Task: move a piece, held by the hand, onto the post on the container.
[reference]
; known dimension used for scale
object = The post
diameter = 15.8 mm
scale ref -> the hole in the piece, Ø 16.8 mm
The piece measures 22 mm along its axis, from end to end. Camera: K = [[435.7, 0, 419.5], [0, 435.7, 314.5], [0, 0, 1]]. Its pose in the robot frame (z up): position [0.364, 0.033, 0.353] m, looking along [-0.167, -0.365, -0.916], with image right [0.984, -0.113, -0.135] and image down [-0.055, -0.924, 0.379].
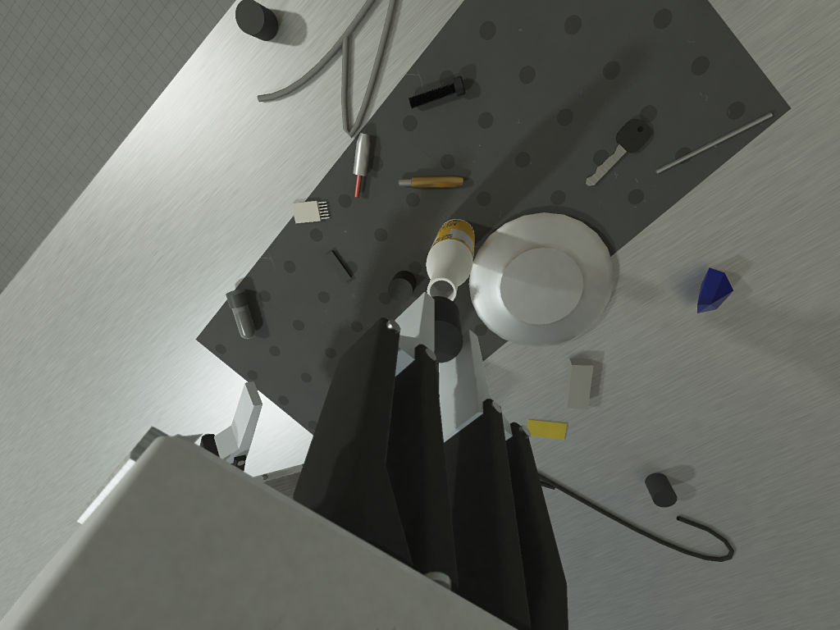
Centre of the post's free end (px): (441, 291)
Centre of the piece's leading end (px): (437, 316)
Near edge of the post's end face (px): (445, 278)
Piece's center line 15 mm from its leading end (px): (437, 333)
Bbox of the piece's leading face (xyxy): [414, 295, 460, 335]
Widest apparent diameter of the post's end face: 30 px
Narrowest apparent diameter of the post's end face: 28 px
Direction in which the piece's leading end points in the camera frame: [0.03, -0.48, 0.88]
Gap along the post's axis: 36.8 mm
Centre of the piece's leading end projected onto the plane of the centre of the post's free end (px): (444, 289)
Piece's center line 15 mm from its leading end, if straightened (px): (433, 329)
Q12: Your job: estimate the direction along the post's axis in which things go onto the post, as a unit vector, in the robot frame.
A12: [0.00, 0.00, -1.00]
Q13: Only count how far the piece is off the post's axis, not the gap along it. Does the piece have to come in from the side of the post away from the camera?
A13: No
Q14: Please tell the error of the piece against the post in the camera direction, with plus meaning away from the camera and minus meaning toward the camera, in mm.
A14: -1.5 mm
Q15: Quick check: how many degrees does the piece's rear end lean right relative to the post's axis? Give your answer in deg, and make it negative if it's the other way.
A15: 7
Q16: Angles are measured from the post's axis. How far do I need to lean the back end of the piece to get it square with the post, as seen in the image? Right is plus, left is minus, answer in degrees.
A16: -7°
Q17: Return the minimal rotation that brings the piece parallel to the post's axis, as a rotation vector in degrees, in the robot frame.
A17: [-7, -5, 0]
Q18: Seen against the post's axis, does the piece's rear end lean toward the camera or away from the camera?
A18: Away
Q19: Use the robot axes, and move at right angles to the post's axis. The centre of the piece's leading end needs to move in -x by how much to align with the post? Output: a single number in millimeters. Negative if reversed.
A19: 1.4
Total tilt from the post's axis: 9°
